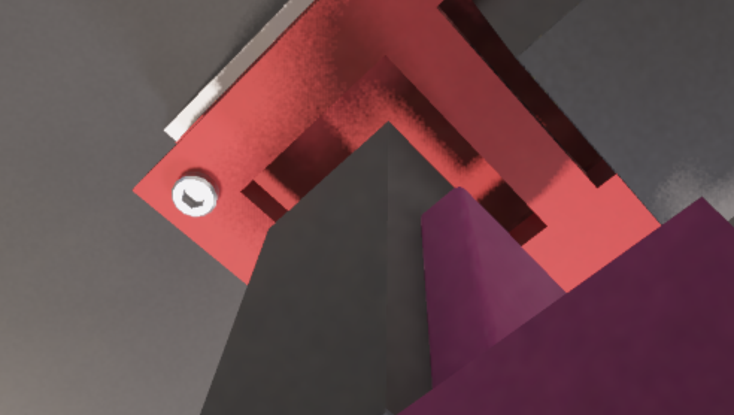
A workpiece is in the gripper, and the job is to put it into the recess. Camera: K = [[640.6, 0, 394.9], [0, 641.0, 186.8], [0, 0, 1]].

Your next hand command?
It's lined up and straight, so guide it straight in.
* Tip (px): (401, 246)
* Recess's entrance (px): (395, 209)
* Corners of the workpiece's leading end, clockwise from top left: (268, 228), (388, 120), (529, 263), (411, 352)
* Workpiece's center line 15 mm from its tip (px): (403, 331)
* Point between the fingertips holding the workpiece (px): (401, 339)
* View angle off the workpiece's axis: 30°
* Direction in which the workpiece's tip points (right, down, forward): [-0.01, -0.41, 0.91]
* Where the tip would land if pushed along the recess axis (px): (400, 208)
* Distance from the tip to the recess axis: 1 mm
